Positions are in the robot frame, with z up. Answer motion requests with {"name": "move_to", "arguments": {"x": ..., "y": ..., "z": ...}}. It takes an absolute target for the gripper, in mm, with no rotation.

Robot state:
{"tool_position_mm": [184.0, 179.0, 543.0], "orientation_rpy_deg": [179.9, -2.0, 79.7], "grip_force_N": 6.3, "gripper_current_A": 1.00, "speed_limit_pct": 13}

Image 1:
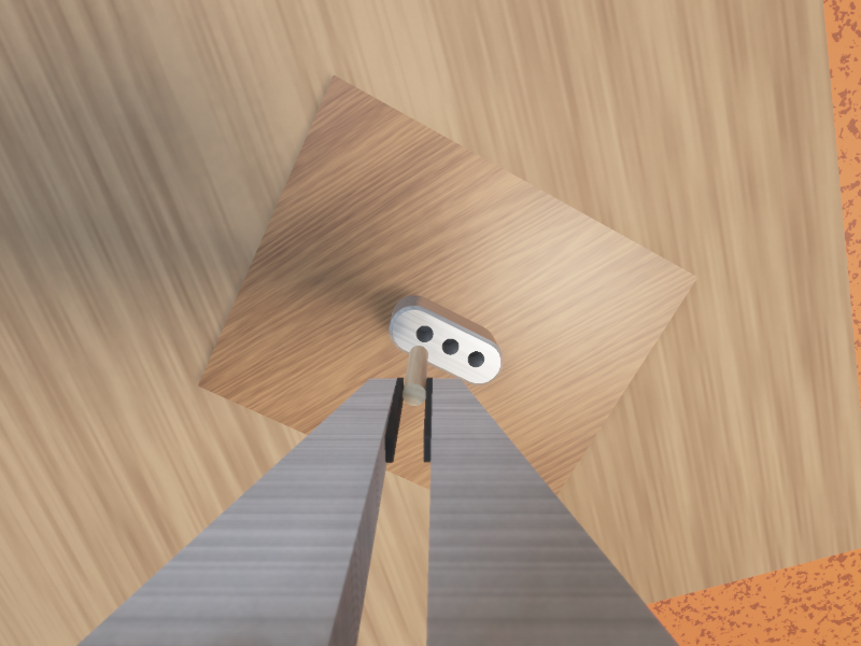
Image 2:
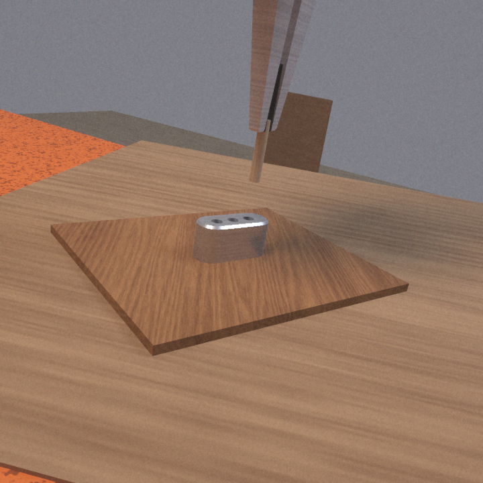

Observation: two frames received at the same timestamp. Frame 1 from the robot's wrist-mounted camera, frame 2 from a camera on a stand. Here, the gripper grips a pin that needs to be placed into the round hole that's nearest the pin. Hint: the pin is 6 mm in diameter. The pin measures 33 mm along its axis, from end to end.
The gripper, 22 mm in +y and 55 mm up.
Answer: {"name": "move_to", "arguments": {"x": 184.0, "y": 201.0, "z": 598.0}}
